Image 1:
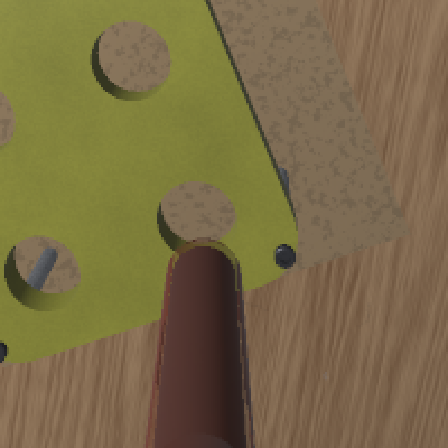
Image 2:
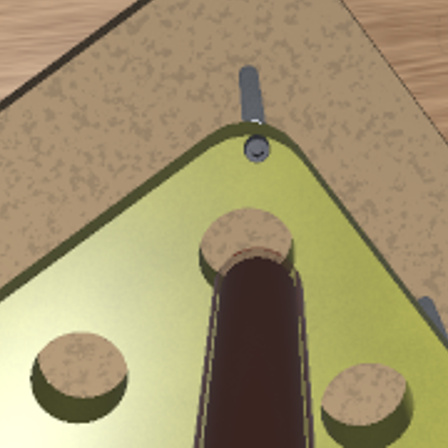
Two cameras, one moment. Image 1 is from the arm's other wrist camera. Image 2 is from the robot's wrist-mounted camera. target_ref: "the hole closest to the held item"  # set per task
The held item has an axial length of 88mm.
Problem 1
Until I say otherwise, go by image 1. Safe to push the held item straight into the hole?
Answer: No. Swing the held item's back end 4° to the left and 4° away from the viewer, pivoting on its tip. Move the held item 3.5 mm to the left and 1.7 mm toward the viewer. Then guide it straight in.
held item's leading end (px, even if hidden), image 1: x=204, y=272
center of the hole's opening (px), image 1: x=196, y=220
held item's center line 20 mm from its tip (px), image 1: x=202, y=337
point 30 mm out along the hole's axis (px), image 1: x=180, y=307
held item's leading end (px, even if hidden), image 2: x=258, y=289
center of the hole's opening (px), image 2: x=247, y=254
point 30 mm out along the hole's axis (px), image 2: x=254, y=368
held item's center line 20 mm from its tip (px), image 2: x=256, y=367
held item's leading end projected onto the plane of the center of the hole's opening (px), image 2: x=253, y=237
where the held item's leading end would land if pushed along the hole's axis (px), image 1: x=210, y=230

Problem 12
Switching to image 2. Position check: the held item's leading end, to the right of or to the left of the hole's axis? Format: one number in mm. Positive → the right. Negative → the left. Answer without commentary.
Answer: +1.6

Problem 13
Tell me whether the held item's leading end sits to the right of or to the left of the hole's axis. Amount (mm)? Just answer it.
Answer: right, 1.6 mm

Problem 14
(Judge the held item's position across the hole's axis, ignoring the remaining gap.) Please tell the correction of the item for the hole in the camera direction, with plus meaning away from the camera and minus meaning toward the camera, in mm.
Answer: +3.6 mm
